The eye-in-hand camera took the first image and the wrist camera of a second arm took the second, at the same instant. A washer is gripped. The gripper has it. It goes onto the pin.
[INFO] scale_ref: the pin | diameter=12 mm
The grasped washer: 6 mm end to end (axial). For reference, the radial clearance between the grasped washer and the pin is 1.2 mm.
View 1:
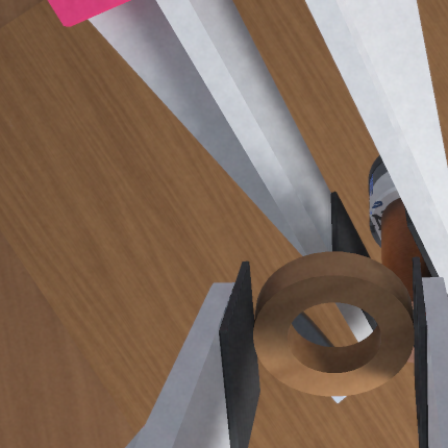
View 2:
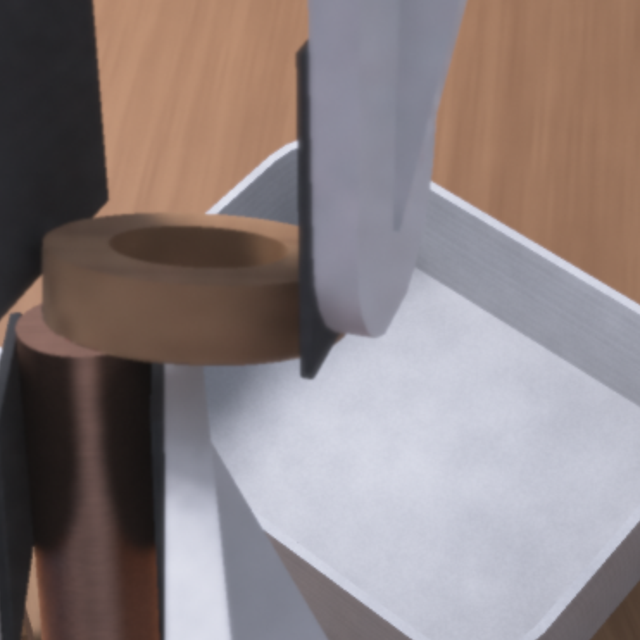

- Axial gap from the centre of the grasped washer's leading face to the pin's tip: 6.2 mm
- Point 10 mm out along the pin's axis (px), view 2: (77, 221)

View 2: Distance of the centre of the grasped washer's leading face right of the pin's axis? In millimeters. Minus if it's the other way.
9.4
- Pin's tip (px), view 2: (84, 324)
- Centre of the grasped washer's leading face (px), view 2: (195, 321)

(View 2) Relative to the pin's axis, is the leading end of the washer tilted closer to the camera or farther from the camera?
Closer

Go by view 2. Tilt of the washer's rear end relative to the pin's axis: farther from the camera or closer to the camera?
Farther

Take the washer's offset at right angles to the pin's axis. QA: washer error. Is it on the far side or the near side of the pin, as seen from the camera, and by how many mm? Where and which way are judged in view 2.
Near side, 12.2 mm

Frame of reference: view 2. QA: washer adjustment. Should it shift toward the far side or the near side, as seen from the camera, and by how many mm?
Far side, 12.2 mm
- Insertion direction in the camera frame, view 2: [-0.01, 0.87, 0.49]
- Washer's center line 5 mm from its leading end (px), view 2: (198, 261)
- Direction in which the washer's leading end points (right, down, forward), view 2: [-0.06, 0.95, 0.30]
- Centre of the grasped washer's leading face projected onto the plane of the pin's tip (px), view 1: (336, 295)
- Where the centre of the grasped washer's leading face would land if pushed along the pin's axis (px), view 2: (197, 387)
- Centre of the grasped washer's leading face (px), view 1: (334, 313)

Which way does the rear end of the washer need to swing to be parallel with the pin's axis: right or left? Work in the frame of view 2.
Left

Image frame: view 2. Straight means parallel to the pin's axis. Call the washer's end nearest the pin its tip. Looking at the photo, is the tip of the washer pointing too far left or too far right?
It's pointing too far left.
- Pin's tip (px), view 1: (418, 332)

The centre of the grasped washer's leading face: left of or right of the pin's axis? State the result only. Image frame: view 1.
Left

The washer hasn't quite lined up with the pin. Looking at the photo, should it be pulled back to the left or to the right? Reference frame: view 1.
It should be pulled back to the right.
